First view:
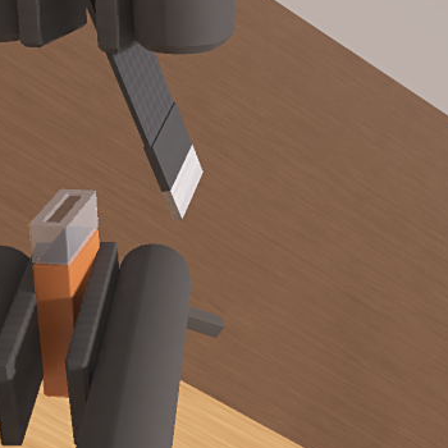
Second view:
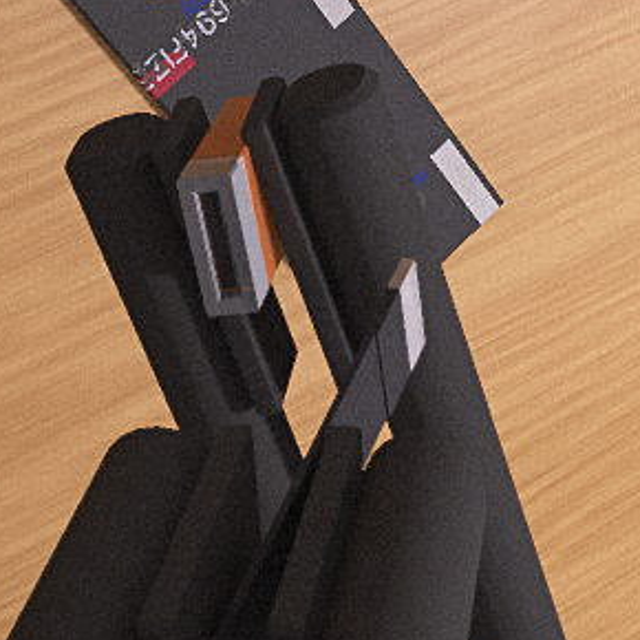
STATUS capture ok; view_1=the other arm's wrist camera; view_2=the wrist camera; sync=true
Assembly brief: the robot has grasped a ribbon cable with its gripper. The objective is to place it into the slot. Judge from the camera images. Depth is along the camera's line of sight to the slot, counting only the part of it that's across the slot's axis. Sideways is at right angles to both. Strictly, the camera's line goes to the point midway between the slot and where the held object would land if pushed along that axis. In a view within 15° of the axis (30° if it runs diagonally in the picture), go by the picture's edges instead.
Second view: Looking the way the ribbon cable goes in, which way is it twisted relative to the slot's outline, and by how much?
Clockwise, 7°
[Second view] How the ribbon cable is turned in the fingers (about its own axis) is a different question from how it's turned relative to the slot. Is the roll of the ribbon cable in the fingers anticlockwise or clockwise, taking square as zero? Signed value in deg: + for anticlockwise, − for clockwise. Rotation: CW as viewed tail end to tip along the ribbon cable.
2
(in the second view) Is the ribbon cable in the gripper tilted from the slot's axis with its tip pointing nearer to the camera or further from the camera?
nearer
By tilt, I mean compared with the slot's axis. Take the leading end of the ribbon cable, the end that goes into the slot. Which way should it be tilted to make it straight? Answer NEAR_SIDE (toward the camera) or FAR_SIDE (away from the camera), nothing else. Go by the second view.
FAR_SIDE
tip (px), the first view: (188, 195)
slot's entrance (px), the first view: (63, 207)
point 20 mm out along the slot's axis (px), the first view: (52, 48)
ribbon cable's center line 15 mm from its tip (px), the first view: (144, 86)
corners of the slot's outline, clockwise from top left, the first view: (68, 193), (81, 194), (58, 221), (44, 220)
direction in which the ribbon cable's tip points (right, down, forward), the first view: [0.28, 0.77, 0.57]
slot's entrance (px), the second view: (218, 246)
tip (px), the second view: (413, 300)
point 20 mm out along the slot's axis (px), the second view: (168, 340)
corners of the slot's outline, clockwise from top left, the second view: (197, 194), (216, 192), (238, 297), (220, 299)
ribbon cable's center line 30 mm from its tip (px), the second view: (293, 550)
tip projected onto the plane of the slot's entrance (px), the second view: (418, 281)
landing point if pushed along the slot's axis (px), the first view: (189, 228)
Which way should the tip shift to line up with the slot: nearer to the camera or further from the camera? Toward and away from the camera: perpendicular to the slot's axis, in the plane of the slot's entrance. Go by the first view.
further
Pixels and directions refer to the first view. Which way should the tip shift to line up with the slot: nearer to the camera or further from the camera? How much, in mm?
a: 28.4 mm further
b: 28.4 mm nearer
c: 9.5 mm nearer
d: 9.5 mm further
d
